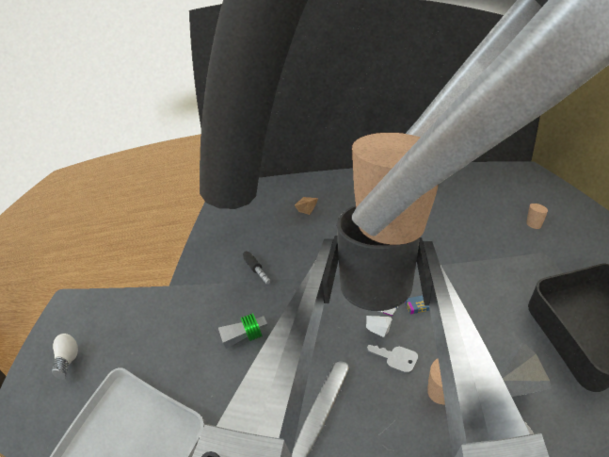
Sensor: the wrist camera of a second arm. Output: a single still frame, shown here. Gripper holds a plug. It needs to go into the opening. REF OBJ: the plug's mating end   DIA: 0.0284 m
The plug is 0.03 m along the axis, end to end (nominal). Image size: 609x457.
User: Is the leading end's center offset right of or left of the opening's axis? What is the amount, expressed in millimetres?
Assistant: 4.8 mm right
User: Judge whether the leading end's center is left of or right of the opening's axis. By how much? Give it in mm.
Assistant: 4.8 mm right
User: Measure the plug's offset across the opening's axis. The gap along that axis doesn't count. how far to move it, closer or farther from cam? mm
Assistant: farther, 1.5 mm
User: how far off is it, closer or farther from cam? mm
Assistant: closer, 1.5 mm
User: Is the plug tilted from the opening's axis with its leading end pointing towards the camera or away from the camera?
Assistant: away
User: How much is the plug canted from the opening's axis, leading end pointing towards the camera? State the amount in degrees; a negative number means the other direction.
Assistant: -3
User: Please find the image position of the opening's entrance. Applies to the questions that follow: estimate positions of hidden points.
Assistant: (379, 222)
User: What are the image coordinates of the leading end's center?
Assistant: (391, 222)
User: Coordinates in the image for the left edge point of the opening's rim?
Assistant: (340, 220)
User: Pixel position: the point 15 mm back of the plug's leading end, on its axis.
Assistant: (395, 187)
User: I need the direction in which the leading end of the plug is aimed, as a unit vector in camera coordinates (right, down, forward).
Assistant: [-0.04, 0.77, 0.63]
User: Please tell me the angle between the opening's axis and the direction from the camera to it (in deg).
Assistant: 57
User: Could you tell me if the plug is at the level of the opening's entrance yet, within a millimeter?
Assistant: yes
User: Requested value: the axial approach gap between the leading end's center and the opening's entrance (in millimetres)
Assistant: 0.9
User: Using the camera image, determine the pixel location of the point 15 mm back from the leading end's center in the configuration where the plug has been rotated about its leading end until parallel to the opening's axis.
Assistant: (393, 186)
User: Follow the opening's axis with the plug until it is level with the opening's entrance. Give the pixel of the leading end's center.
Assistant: (391, 224)
